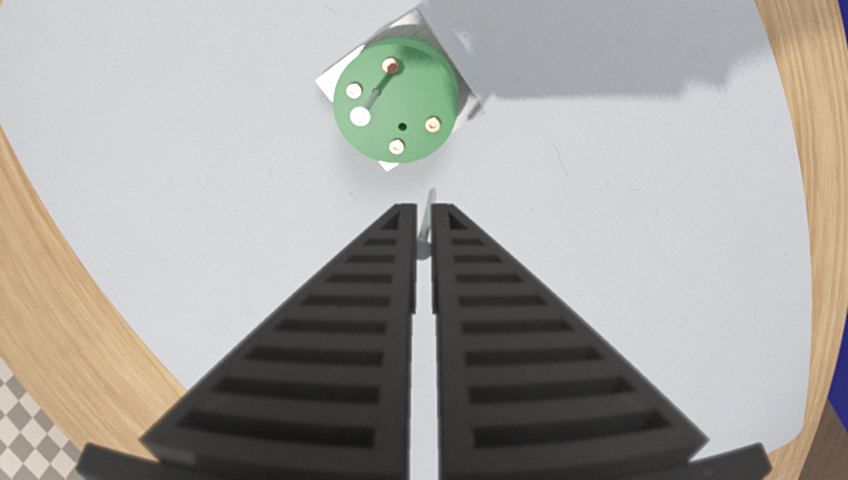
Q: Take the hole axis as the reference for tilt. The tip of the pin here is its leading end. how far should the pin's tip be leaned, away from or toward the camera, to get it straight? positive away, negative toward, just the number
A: -6°
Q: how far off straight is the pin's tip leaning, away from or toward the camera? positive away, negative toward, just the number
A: +6°
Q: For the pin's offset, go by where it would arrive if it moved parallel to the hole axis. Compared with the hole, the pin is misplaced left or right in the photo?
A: Right
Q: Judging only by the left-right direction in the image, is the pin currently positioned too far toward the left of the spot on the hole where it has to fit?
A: No
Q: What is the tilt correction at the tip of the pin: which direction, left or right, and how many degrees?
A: Left, 3°
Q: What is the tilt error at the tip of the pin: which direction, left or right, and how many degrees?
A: Right, 3°
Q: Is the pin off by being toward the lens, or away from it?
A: Away from the lens, 10.4 mm.
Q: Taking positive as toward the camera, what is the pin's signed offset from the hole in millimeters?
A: -10.4 mm
